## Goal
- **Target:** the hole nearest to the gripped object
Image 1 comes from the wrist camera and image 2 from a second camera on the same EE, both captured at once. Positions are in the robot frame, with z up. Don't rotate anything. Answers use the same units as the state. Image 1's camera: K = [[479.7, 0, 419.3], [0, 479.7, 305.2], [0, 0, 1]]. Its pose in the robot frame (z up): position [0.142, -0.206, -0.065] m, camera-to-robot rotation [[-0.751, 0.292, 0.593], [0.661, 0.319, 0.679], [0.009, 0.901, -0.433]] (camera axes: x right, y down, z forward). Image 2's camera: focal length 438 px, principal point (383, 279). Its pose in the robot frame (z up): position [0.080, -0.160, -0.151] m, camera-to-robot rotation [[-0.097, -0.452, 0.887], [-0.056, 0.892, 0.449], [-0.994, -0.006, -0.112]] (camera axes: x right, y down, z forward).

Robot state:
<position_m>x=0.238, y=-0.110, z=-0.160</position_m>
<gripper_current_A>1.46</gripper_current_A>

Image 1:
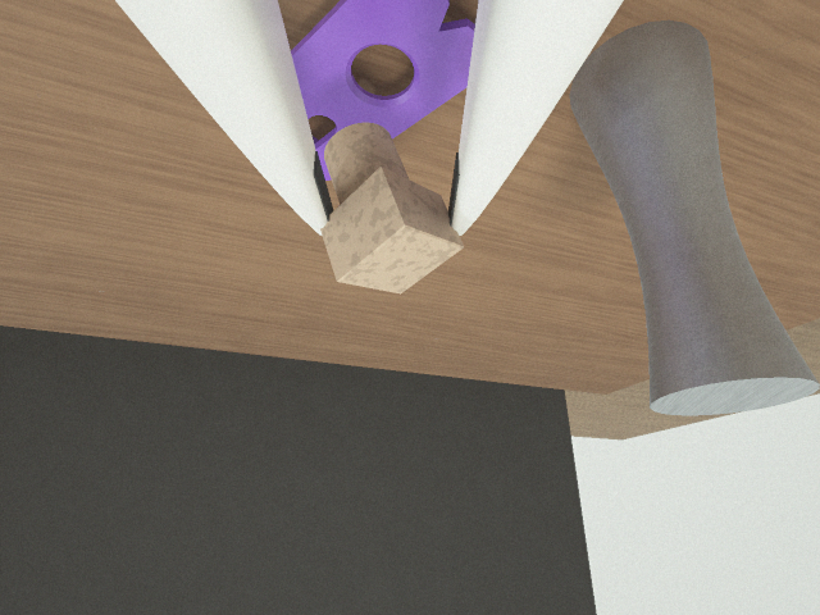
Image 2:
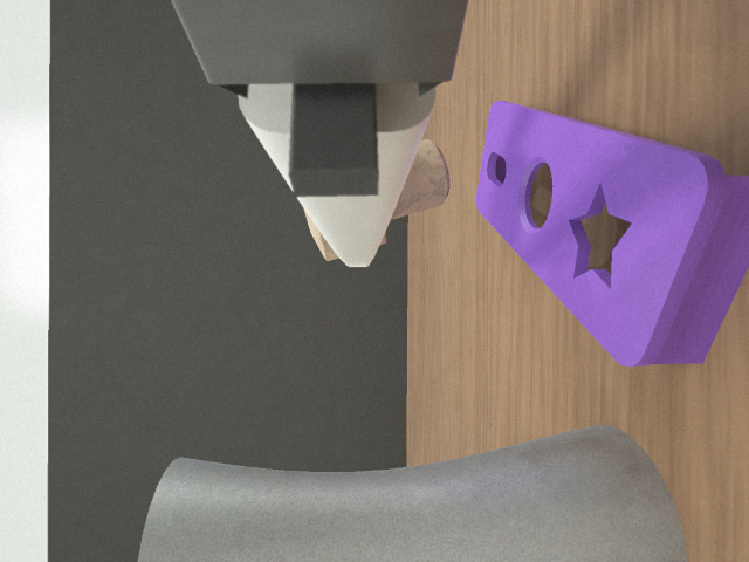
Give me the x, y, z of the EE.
x=0.238, y=-0.110, z=-0.160
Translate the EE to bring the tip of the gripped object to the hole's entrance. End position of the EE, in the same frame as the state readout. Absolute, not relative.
x=0.233, y=-0.103, z=-0.198
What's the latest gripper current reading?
1.46 A
